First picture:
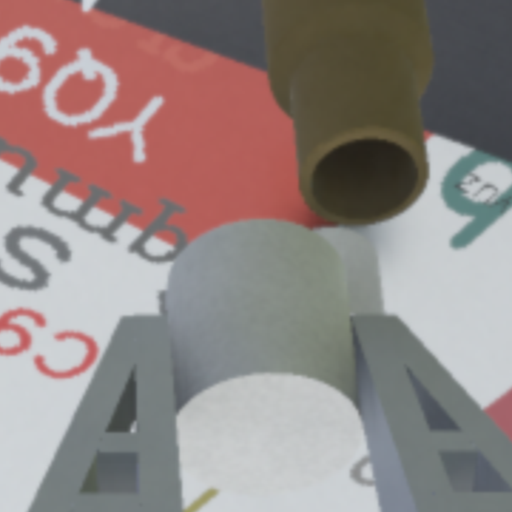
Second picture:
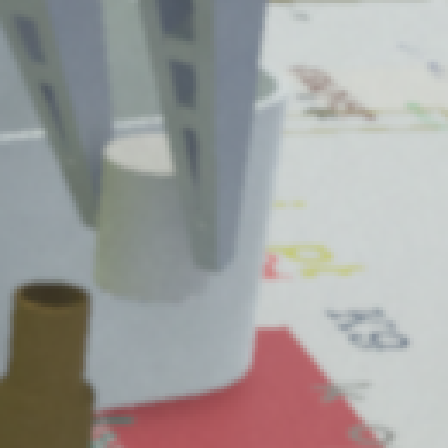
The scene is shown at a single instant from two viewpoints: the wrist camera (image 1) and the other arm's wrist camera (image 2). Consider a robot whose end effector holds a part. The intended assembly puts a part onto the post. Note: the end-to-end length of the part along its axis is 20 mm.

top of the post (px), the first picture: (364, 179)
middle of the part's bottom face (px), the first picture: (255, 283)
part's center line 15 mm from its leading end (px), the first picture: (262, 393)
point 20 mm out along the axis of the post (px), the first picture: (382, 330)
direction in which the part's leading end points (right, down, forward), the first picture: [0.01, -0.81, 0.59]
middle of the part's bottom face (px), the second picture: (150, 282)
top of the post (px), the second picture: (52, 294)
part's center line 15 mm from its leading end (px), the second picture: (160, 189)
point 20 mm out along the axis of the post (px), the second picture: (62, 170)
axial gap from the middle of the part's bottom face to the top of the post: 2 mm
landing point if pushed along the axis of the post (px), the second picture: (149, 293)
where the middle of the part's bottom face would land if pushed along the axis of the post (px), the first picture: (254, 269)
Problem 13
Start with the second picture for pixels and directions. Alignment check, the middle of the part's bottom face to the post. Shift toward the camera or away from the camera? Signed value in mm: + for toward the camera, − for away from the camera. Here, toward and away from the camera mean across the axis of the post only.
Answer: 3
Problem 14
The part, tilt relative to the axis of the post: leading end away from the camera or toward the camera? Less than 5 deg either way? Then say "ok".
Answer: ok
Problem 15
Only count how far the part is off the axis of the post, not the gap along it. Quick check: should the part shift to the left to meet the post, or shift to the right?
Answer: It should shift to the left.
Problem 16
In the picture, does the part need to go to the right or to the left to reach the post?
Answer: It needs to go to the left.
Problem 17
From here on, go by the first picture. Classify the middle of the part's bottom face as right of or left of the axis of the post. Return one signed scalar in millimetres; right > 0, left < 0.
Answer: -12
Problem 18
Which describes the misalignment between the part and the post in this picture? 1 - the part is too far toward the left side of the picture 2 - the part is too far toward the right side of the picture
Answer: 1
